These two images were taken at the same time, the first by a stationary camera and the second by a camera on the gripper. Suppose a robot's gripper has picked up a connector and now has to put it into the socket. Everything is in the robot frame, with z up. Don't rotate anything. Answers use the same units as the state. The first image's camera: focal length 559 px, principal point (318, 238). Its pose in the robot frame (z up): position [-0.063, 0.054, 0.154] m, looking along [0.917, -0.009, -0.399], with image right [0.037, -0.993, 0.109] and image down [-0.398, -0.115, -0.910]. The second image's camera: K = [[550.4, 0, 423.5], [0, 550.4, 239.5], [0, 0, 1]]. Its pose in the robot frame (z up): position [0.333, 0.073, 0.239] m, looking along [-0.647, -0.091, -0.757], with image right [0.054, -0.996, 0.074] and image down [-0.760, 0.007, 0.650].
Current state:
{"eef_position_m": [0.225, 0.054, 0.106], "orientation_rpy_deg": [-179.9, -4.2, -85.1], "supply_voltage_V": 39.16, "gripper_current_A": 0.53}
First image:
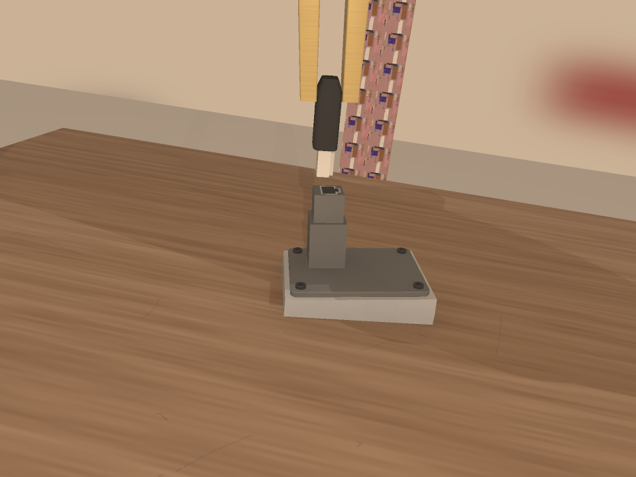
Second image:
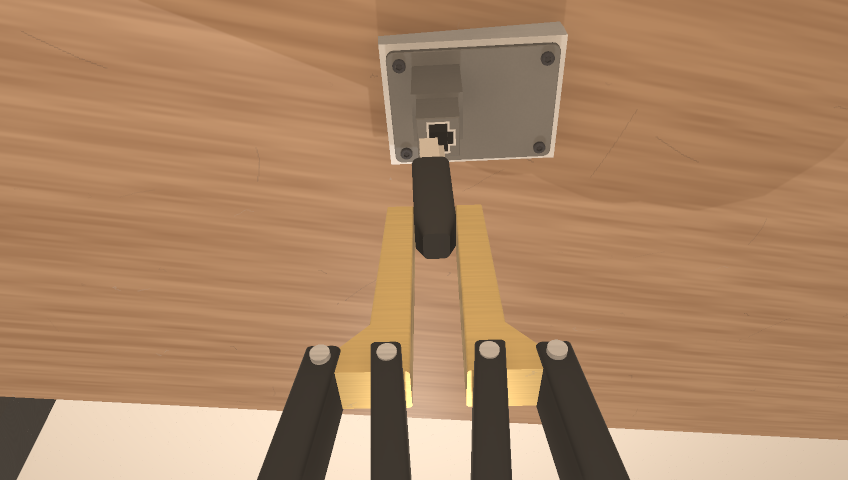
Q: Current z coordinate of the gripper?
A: 0.106 m
